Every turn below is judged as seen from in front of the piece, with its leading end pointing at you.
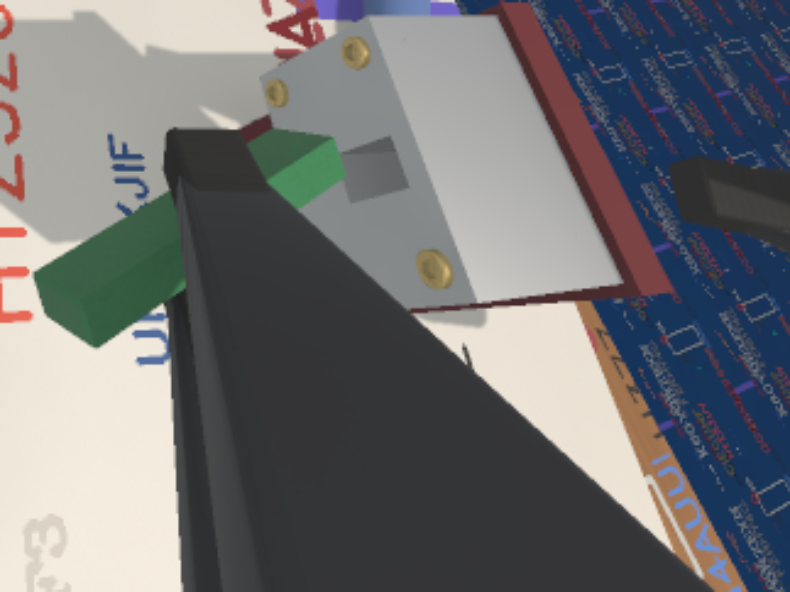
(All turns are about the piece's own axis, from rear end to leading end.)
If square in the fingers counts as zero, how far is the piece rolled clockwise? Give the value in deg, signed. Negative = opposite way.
22
